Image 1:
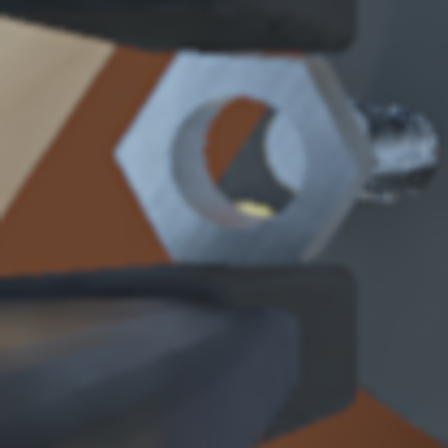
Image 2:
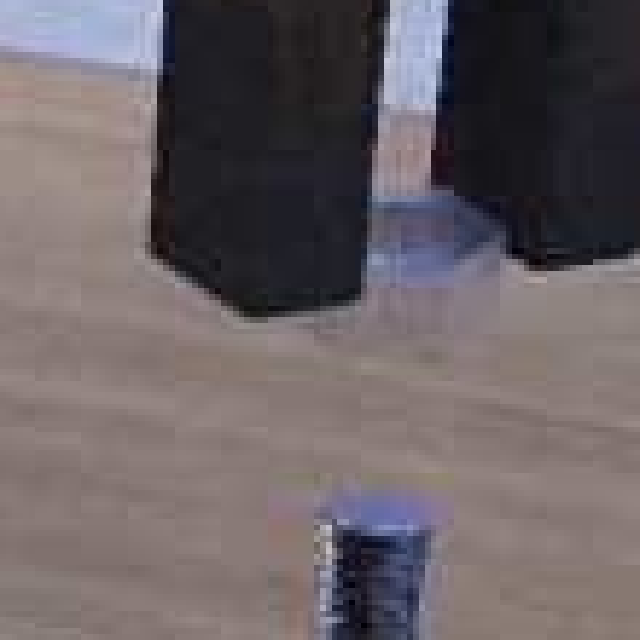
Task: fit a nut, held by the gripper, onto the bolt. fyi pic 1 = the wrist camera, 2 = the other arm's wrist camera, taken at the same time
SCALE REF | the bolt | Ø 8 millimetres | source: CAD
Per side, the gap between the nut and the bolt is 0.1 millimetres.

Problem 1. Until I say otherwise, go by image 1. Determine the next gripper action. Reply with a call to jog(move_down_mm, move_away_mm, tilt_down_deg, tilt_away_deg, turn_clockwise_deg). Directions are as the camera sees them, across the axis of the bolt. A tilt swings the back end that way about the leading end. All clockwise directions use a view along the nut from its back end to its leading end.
jog(-0.9, 1.4, -6, 3, 0)
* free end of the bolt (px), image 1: (316, 145)
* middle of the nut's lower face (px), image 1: (267, 153)
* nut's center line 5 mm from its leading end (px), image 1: (245, 159)
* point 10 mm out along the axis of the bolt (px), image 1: (273, 139)
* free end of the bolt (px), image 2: (376, 507)
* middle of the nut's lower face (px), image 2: (392, 317)
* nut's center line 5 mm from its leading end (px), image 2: (394, 252)
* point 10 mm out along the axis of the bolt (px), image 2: (389, 378)
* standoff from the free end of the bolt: 15 mm
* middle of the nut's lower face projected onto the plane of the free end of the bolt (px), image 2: (373, 516)
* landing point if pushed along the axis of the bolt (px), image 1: (333, 159)
